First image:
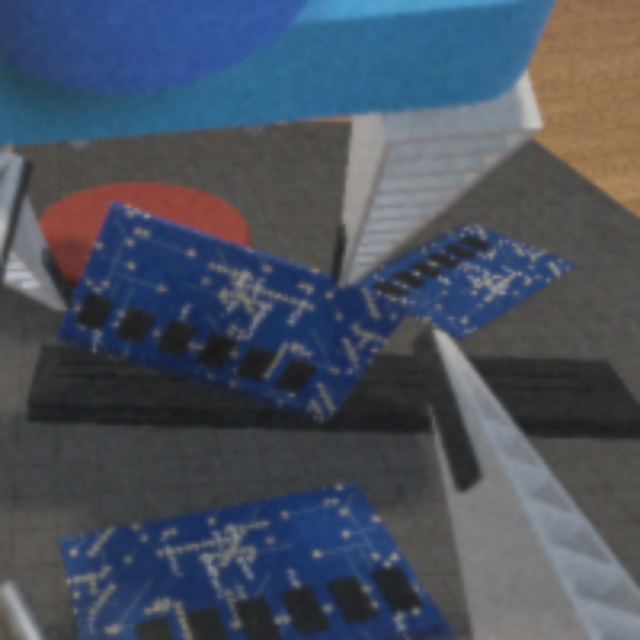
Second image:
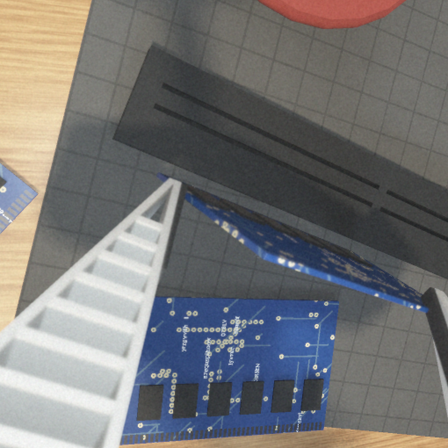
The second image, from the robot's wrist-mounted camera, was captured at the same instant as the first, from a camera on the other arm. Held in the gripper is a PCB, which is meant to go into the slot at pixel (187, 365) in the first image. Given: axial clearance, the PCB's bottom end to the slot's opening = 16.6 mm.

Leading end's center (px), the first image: [194, 380]
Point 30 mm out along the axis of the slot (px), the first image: [190, 298]
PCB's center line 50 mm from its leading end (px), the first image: [254, 275]
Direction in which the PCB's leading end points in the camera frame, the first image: [-0.34, 0.74, 0.57]
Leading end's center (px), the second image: [270, 220]
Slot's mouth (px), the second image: [280, 140]
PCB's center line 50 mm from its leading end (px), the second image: [367, 283]
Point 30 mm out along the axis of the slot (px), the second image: [313, 138]
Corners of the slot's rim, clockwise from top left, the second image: [169, 85], [375, 183], [374, 187], [167, 90]
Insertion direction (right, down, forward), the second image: [-0.35, -0.11, 0.93]
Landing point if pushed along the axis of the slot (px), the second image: [254, 215]
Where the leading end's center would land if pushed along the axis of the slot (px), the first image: [192, 419]
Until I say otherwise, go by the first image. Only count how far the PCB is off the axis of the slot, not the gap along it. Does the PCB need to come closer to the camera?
No.
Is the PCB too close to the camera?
Yes.
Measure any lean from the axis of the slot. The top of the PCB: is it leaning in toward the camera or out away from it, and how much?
In toward the camera, 9 degrees
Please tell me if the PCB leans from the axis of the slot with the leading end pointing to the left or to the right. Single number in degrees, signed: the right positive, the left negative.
-20
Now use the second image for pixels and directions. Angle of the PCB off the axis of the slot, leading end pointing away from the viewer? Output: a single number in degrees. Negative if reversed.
-16
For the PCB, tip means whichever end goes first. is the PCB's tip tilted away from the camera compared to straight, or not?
no
